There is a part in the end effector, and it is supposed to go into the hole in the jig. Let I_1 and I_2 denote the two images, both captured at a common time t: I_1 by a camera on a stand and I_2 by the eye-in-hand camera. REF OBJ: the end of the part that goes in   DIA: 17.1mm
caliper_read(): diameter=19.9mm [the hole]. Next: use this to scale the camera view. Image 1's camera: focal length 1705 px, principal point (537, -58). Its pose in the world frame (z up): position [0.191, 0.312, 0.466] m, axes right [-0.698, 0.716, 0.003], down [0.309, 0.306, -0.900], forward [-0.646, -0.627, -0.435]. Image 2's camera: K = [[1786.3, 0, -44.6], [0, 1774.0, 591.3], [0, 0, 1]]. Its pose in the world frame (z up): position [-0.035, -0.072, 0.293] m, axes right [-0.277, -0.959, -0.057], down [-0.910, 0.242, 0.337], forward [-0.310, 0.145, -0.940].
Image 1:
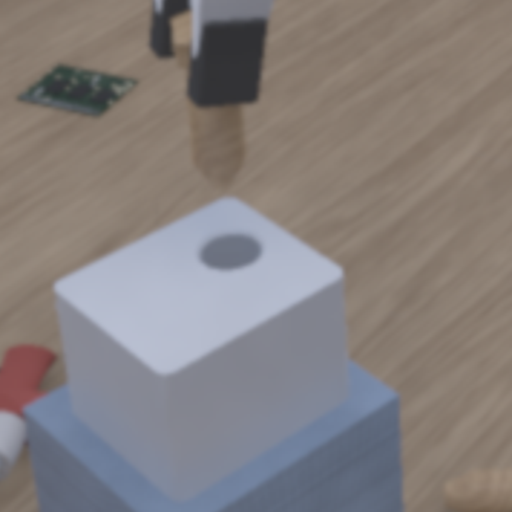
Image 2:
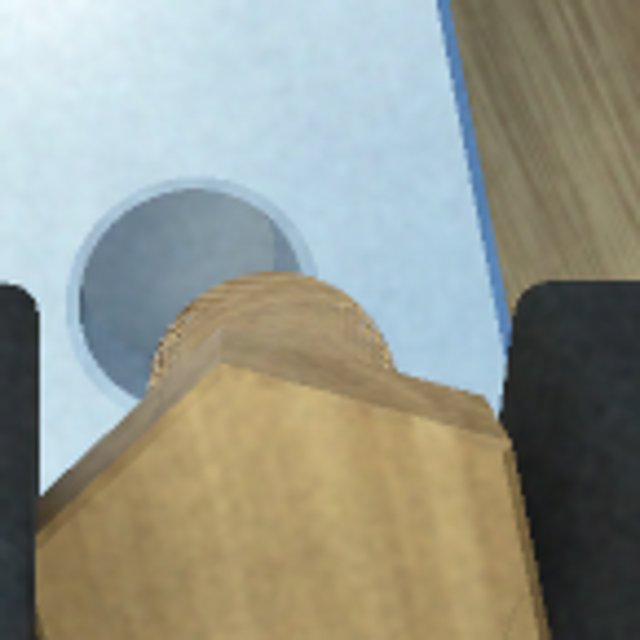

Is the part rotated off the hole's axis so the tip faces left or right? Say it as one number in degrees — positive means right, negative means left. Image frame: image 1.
-1
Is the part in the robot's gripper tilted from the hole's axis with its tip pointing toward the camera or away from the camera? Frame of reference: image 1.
Away
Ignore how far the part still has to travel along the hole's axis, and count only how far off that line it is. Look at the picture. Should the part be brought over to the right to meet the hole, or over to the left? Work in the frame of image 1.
right
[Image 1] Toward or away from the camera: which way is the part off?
Away from the camera
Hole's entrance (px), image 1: (230, 249)
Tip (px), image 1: (220, 181)
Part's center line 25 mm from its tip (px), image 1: (216, 118)
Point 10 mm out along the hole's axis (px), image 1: (228, 223)
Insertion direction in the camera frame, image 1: [0.00, 0.90, 0.44]
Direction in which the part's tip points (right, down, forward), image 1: [-0.04, 0.86, 0.51]
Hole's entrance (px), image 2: (191, 304)
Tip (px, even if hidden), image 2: (269, 362)
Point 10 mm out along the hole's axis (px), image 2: (199, 327)
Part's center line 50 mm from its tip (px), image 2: (282, 568)
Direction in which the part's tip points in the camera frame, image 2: [0.15, -0.33, 0.93]
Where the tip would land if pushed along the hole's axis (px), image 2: (240, 305)
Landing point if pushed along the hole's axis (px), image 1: (226, 242)
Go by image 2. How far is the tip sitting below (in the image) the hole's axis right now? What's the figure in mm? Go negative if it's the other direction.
0
